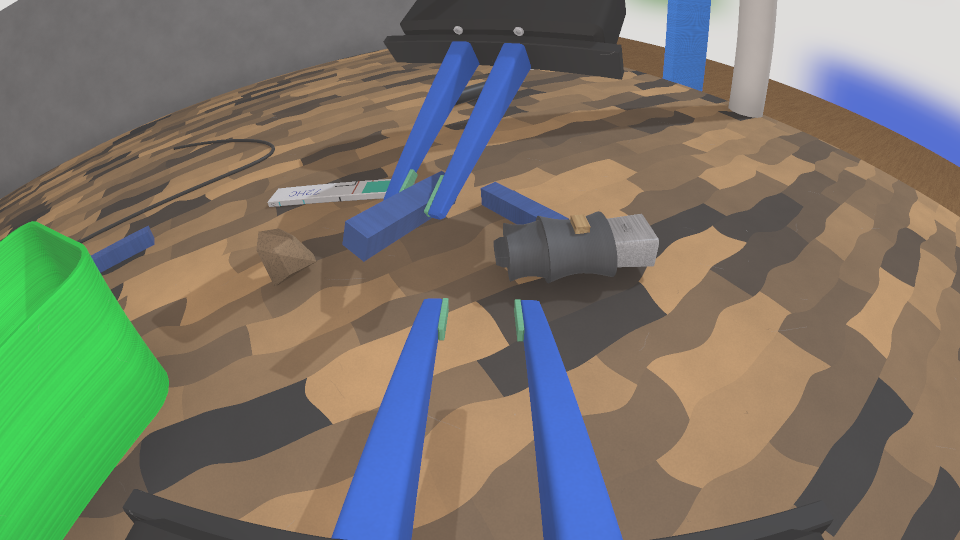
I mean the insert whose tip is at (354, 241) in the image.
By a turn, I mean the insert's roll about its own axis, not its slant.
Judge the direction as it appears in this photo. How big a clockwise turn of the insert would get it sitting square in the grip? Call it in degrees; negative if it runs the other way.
-20
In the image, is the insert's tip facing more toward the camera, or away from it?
Toward
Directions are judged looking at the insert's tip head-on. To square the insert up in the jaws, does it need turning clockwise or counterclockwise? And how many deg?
Counterclockwise, 20°
